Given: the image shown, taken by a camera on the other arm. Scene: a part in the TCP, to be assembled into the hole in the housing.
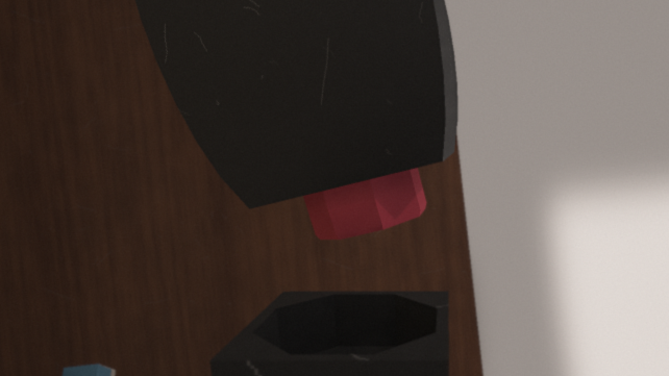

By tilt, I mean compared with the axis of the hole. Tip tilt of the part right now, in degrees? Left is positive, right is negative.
-14°
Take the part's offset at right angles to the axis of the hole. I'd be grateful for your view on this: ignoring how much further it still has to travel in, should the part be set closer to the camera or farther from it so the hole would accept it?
closer
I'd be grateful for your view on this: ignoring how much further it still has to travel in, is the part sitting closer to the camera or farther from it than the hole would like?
farther
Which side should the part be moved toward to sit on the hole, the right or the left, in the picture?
left
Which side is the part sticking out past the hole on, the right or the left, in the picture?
right
